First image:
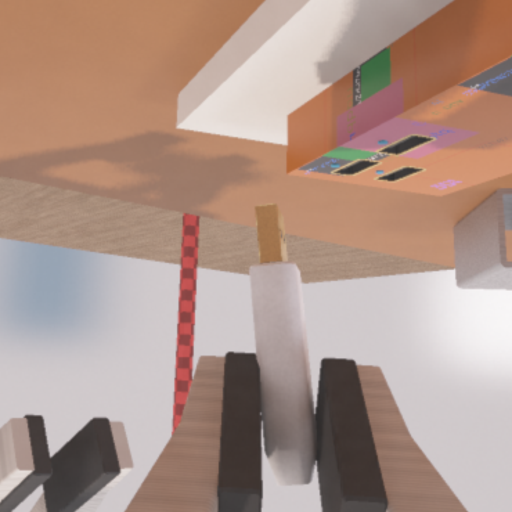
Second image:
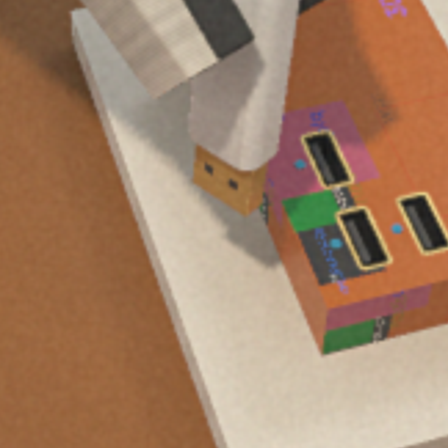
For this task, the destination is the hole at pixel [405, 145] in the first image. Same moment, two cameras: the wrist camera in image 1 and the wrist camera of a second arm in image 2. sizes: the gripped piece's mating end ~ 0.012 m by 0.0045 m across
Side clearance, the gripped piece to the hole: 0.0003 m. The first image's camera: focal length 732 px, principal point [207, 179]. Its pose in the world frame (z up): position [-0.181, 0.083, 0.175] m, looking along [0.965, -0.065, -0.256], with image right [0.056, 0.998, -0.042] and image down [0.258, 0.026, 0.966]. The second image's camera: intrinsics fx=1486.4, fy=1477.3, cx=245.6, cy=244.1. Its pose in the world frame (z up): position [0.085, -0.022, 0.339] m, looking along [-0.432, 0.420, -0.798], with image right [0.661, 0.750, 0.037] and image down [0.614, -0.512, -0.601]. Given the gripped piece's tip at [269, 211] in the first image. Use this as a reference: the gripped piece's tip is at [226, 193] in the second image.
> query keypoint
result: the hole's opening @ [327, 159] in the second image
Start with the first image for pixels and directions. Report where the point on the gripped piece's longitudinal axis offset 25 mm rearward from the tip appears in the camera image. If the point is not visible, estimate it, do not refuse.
[281, 333]

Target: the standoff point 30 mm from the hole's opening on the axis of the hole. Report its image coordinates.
[409, 290]

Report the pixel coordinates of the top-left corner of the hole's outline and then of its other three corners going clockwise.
[377, 151], [412, 134], [434, 138], [397, 154]

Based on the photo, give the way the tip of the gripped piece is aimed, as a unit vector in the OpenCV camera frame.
[-0.07, -0.95, 0.30]

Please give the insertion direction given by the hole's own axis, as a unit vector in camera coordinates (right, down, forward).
[0.04, -0.97, 0.26]

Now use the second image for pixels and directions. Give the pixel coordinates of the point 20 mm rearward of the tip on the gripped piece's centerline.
[236, 106]

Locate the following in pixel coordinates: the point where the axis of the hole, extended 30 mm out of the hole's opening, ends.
[341, 45]

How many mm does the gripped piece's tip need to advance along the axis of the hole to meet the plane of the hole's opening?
14.2 mm

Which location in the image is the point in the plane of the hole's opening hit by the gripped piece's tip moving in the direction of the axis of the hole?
[224, 243]

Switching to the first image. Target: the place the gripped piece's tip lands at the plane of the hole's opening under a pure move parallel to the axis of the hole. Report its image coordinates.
[270, 146]

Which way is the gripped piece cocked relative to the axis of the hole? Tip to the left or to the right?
left

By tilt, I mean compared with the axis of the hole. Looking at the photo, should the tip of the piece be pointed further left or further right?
It should be pointed further right.

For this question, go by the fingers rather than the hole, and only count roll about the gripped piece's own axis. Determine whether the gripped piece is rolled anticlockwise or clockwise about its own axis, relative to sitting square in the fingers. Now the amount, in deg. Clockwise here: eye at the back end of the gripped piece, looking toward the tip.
11° anticlockwise

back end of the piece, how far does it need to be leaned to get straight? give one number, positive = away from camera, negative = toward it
+2°

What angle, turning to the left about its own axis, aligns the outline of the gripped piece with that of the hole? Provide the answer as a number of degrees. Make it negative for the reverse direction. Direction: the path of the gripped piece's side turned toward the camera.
-32
